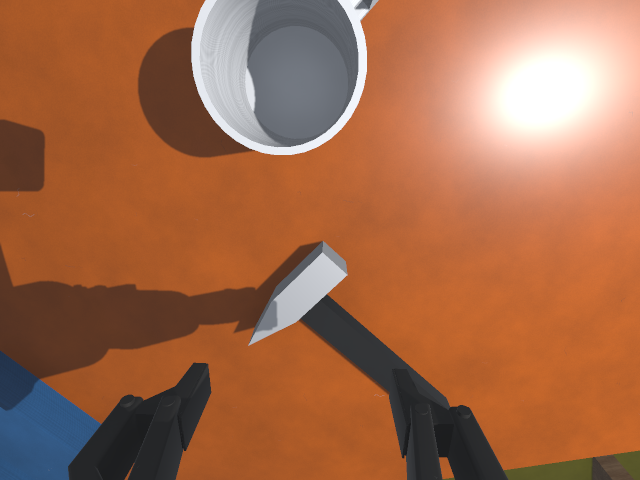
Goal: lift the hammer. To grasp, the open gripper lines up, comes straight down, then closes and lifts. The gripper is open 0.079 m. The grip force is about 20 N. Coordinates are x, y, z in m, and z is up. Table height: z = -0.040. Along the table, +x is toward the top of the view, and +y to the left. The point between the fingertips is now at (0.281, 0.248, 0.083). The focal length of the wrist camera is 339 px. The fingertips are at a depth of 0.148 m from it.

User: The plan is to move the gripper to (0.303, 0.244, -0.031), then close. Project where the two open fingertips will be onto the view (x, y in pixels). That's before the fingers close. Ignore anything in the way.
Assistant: (262, 242) and (370, 245)

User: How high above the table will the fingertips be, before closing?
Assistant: 0.009 m

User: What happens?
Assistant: A finger catches its edge, and pushes it aside.
